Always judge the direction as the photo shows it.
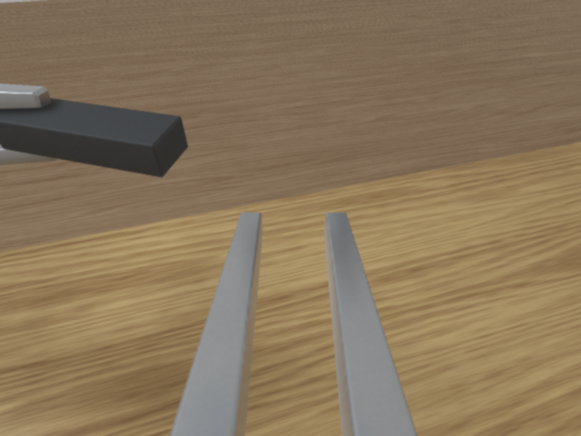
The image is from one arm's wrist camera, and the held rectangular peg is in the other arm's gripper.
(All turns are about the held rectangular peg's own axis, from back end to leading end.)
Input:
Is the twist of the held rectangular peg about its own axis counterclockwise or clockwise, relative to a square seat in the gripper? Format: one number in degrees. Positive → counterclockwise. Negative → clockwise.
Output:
11

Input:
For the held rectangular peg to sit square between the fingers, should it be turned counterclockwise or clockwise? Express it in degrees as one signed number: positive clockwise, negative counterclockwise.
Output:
11
